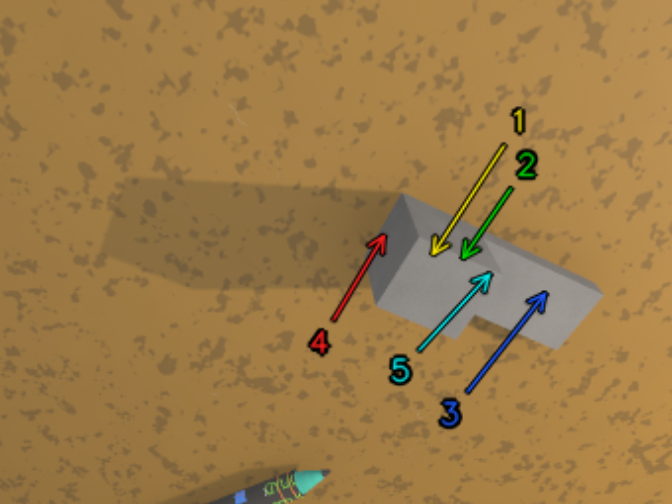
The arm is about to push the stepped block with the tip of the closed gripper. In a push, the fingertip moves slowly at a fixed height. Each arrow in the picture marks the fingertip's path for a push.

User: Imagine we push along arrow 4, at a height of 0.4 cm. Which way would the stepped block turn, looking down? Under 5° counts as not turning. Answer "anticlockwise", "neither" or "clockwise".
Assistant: clockwise
